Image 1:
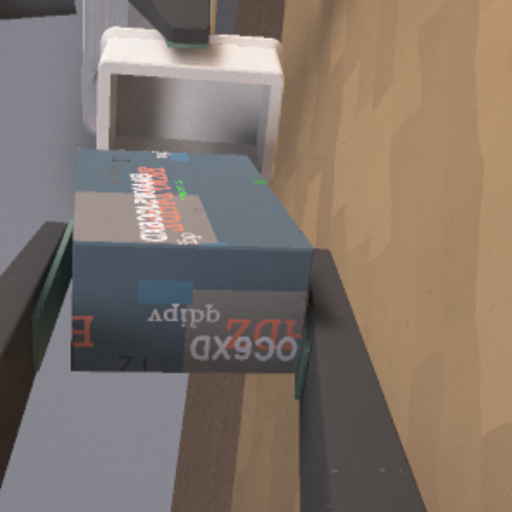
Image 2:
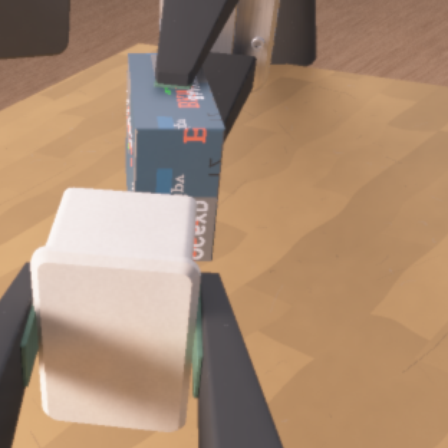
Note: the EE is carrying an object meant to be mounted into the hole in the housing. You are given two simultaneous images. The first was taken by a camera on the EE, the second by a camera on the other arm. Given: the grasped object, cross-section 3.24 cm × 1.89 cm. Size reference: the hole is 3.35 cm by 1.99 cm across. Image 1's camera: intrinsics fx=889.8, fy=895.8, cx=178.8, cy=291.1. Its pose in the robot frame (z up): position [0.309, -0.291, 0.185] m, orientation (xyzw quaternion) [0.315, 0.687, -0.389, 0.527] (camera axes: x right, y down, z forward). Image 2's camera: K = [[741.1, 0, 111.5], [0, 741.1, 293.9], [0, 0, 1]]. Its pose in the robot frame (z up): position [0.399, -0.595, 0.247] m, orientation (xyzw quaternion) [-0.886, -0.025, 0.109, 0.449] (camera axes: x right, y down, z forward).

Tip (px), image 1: [160, 199]
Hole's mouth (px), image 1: [187, 125]
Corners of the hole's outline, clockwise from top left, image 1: [110, 73], [271, 84], [261, 175], [108, 164]
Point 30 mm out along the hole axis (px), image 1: [185, 179]
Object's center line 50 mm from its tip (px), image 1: [186, 294]
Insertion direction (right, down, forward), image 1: [0.02, -0.49, 0.87]
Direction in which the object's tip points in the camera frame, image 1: [-0.09, -0.37, 0.93]
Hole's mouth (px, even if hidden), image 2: [128, 272]
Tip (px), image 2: [175, 199]
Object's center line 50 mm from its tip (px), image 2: [161, 118]
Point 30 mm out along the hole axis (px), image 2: [143, 194]
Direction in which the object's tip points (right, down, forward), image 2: [0.01, 0.55, -0.83]
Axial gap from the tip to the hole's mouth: 21.9 mm
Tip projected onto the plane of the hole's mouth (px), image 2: [168, 258]
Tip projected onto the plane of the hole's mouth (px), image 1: [164, 159]
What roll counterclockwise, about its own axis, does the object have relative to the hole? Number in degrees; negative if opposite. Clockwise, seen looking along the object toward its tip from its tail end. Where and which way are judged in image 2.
0
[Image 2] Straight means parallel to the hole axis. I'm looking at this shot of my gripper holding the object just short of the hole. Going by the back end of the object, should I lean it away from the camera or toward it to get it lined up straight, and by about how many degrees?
Toward the camera, 7°
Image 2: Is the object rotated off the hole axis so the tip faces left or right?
Right
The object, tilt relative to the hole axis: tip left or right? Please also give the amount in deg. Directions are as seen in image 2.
Right, 8°
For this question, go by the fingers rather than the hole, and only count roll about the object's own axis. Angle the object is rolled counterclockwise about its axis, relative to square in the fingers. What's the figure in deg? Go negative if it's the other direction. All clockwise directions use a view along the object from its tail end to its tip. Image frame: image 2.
1
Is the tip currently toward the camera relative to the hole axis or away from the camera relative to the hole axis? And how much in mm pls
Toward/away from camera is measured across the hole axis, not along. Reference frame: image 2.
Toward, 5.2 mm
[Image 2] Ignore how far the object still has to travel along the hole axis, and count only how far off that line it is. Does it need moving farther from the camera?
Yes.
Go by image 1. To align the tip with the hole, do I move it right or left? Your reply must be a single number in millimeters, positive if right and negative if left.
4.5
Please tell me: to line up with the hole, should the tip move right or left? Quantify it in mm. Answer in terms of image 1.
Right, 4.5 mm
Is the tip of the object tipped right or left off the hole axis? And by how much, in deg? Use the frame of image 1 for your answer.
Left, 6°
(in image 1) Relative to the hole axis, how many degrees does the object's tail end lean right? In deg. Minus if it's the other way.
6
